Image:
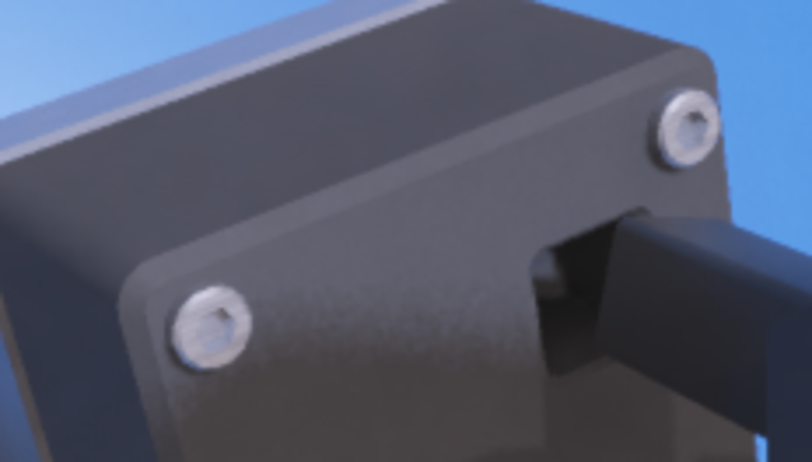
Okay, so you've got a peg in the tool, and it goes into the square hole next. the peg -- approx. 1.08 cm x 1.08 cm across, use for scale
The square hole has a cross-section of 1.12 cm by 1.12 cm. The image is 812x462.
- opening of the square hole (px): (599, 297)
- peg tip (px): (660, 285)
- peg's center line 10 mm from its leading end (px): (744, 324)
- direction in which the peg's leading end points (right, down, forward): [-0.50, -0.33, 0.80]
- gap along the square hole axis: 7 mm
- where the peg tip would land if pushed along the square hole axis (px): (604, 260)
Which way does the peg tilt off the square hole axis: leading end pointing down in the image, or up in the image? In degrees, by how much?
0°
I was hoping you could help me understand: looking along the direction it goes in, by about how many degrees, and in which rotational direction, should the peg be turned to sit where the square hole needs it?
23° counterclockwise
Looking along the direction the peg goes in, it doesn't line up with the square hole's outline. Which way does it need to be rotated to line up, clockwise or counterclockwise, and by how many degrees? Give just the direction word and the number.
counterclockwise 23
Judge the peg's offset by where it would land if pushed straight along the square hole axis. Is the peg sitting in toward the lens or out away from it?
in
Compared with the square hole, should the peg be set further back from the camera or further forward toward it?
Further back
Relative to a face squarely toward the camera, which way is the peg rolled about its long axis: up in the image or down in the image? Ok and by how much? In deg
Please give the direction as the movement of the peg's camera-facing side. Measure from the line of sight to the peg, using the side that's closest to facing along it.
down, 18°
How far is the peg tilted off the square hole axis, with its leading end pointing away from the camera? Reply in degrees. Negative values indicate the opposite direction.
1
